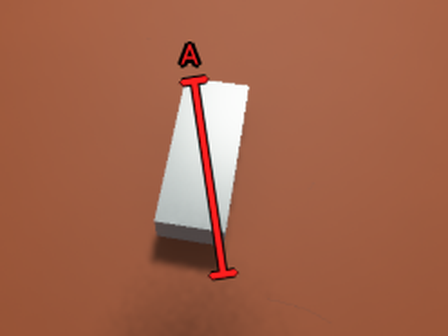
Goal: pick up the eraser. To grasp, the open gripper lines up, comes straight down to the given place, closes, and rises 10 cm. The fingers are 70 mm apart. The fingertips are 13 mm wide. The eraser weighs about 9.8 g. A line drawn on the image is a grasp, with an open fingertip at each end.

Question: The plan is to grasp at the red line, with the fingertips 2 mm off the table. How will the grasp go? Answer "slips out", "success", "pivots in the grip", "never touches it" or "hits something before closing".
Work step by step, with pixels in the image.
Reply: Open fingertips: (194, 80) and (223, 274)
Way in: clear.
The fingers overlap it by 9 mm from their tips.
Width at the pads: 55 mm
Once gripped, the pads press on it head-on.
Weight: about 9.8 g
Center of mass: (204, 158), 1 mm horizontally from the middle of where it's gripped
The pads can hold that.
Answer: success
